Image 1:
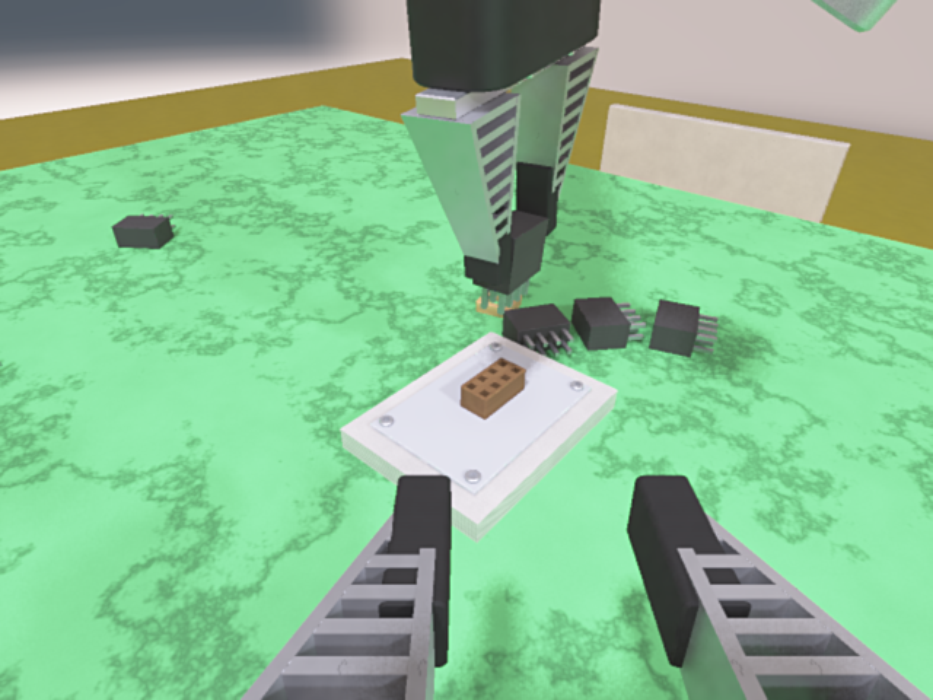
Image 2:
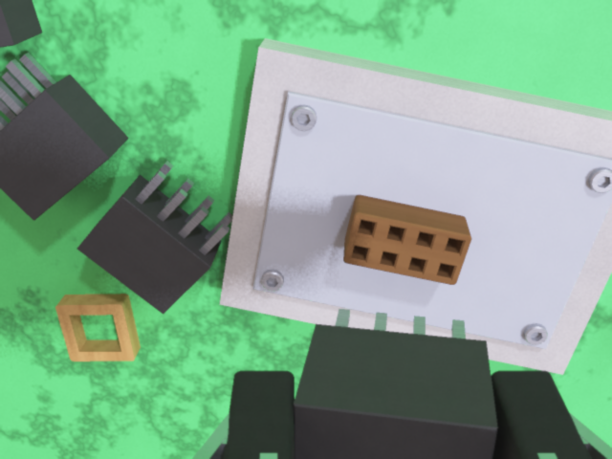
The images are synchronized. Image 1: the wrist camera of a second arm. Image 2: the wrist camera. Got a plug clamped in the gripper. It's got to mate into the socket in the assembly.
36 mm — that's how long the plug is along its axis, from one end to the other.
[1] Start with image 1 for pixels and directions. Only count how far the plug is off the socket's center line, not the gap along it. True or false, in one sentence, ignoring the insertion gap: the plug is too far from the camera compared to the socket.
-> True, it is too far from the camera.
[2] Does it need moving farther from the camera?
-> No.
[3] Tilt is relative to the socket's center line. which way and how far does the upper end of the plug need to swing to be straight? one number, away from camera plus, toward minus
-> -4°
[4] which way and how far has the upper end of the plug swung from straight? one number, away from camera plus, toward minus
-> +4°
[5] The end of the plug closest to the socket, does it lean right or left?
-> It leans left.
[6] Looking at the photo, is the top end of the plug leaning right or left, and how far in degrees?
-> Right, 3°
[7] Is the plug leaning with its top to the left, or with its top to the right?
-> Top to the right
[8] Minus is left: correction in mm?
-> -2.8 mm
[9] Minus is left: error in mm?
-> 2.8 mm
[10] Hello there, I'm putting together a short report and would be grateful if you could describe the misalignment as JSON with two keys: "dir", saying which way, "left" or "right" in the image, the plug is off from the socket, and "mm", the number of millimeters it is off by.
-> {"dir": "right", "mm": 2.8}
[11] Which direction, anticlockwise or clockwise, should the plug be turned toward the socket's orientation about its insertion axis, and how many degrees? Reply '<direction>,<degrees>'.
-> clockwise,11
